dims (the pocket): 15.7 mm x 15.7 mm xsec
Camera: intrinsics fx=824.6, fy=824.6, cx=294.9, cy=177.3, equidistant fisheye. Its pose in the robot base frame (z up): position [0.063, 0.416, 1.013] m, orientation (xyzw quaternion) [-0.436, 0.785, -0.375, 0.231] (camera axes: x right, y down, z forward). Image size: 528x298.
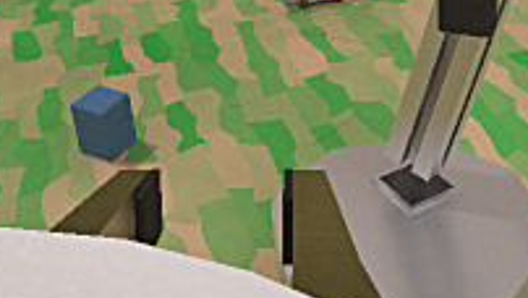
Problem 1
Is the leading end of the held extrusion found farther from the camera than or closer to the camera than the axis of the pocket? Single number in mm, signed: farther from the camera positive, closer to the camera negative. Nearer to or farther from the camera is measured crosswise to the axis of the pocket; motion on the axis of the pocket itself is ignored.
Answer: +3.0
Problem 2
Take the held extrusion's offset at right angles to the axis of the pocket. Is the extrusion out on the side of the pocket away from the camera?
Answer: Yes
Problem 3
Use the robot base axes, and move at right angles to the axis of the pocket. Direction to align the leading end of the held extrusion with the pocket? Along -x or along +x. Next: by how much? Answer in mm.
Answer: 2.2 mm -x
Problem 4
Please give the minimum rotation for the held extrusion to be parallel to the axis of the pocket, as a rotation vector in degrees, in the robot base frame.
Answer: [-10, 9, 0]
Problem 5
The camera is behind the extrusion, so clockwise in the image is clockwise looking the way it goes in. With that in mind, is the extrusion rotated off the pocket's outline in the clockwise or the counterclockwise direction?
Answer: It's rotated off in the counterclockwise direction.
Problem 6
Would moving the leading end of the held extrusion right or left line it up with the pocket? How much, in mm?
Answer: 0.1 mm left
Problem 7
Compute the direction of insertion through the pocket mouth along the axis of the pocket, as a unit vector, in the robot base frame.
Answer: [0.00, 0.00, -1.00]
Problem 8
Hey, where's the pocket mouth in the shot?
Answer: (416, 182)
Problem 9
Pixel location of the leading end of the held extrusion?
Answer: (418, 157)
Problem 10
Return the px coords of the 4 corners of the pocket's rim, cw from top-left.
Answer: (378, 177), (420, 160), (454, 187), (411, 206)
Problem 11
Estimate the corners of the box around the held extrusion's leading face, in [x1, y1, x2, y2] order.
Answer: [383, 134, 452, 181]
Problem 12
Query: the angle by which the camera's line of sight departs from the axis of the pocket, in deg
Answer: 52
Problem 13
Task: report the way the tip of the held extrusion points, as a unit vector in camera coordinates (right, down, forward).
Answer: [-0.19, 0.75, 0.63]
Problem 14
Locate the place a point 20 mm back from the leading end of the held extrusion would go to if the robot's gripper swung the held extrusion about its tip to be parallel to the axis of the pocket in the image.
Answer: (422, 98)
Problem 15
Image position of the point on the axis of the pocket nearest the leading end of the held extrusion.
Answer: (417, 163)
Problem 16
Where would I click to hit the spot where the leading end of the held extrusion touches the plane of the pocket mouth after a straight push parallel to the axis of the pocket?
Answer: (417, 176)
